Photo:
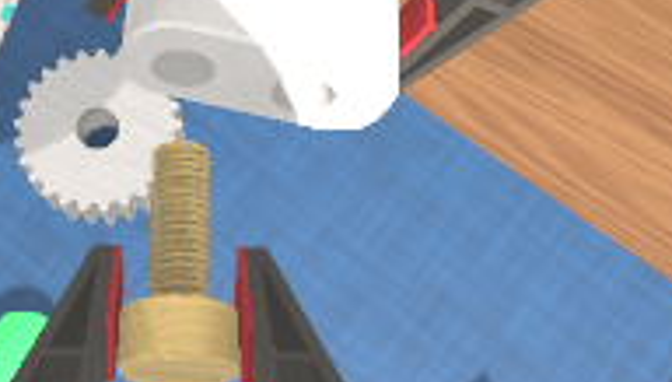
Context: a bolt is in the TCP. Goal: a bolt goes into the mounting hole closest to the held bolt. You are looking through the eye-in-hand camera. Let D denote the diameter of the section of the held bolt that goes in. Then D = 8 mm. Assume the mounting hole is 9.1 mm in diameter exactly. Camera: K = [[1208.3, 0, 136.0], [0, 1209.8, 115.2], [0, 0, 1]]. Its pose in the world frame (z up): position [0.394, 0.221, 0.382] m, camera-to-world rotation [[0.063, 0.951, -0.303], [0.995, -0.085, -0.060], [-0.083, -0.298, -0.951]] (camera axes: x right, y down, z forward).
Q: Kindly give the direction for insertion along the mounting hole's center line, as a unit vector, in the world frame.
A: [-0.96, 0.15, -0.24]
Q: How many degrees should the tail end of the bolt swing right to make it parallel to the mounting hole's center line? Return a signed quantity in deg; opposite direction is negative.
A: -4.6
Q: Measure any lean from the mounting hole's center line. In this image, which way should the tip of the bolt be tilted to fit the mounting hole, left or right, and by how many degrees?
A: Right, 4.6 degrees
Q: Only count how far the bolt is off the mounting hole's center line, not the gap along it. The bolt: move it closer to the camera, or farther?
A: Closer
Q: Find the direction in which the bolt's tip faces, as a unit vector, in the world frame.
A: [-0.98, 0.08, -0.19]
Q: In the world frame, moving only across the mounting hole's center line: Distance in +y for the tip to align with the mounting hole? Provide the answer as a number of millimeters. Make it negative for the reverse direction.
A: -0.3
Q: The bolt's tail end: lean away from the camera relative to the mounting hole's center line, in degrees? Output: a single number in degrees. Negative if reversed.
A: +3.1
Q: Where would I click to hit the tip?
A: (180, 152)
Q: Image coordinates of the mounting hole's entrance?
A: (183, 68)
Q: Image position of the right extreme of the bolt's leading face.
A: (208, 153)
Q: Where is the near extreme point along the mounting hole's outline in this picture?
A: (184, 50)
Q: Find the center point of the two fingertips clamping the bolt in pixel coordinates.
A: (179, 273)
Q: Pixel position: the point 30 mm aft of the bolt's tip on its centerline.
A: (178, 368)
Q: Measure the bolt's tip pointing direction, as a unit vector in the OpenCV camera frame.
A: [0.03, -0.88, 0.47]
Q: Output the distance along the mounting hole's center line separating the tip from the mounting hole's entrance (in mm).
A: 10.3 mm
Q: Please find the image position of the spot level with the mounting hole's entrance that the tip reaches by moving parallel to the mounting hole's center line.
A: (187, 88)
